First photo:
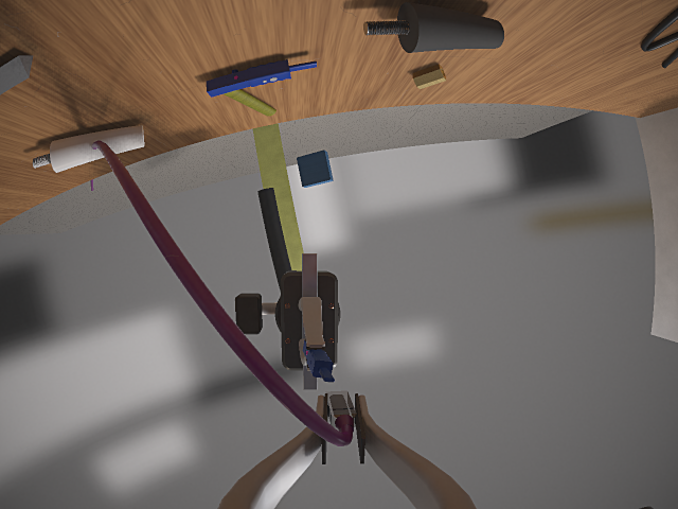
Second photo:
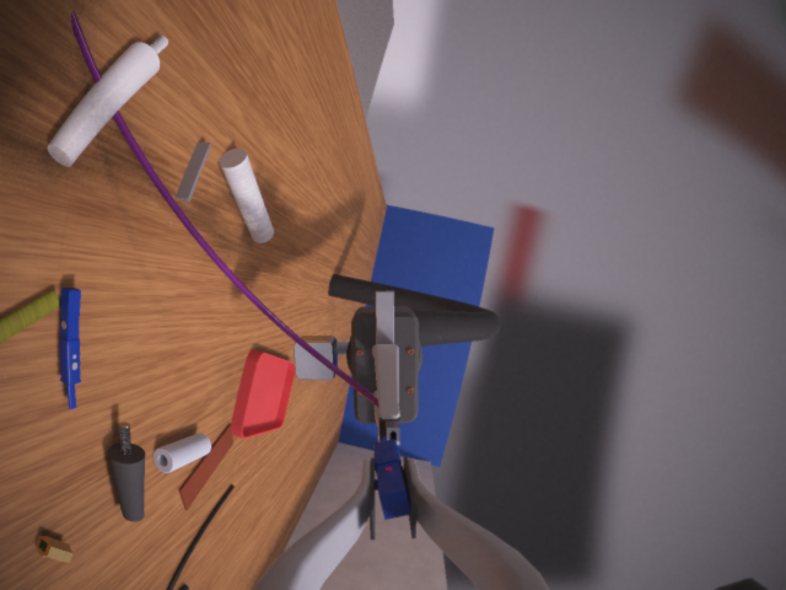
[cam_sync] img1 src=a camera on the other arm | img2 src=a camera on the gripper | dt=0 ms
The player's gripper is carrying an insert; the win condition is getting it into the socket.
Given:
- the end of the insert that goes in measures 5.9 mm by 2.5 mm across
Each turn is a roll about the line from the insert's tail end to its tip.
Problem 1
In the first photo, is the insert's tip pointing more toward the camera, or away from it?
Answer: Toward
